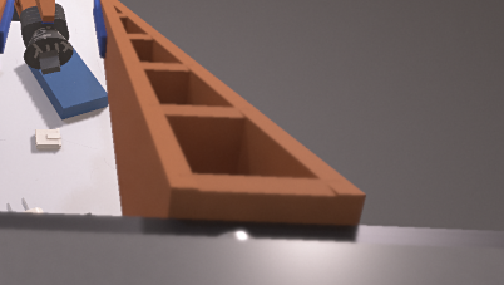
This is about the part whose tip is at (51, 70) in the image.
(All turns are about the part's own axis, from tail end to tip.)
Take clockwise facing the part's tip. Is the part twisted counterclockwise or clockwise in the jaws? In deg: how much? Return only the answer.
Counterclockwise, 17°
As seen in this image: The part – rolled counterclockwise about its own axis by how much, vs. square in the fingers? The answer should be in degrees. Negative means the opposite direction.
17
